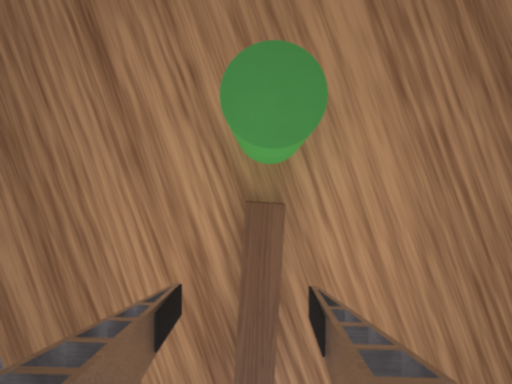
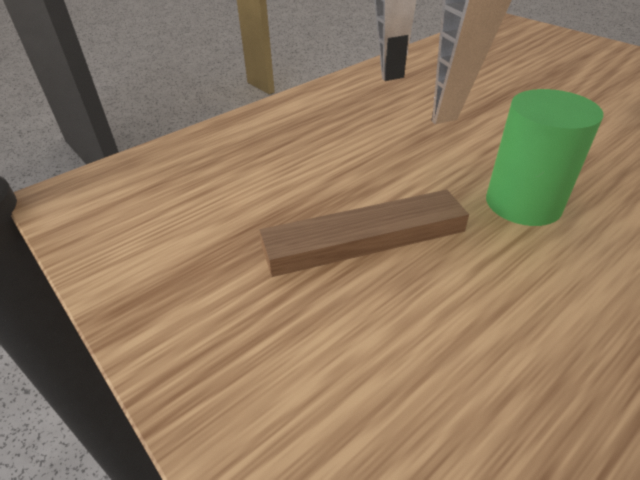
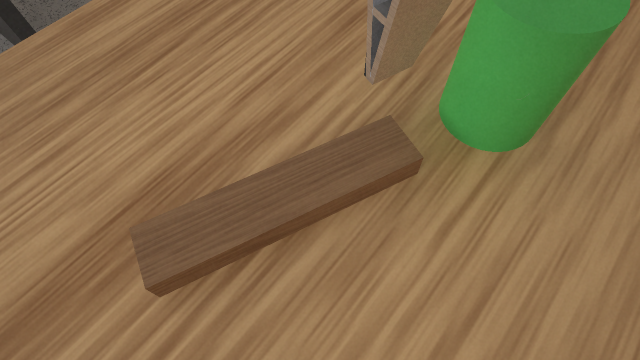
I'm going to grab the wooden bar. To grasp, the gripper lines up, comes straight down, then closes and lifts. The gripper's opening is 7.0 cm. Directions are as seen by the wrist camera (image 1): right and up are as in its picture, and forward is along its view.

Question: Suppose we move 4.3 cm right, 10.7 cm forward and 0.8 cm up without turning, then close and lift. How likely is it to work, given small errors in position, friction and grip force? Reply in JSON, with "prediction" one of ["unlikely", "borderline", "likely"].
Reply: {"prediction": "unlikely"}

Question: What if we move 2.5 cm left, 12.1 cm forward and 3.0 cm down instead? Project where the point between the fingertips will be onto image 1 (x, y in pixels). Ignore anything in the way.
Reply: (226, 278)

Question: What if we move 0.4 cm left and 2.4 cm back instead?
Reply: (233, 322)

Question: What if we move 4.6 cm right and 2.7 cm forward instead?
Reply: (315, 282)

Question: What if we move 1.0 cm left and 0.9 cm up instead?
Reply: (226, 283)
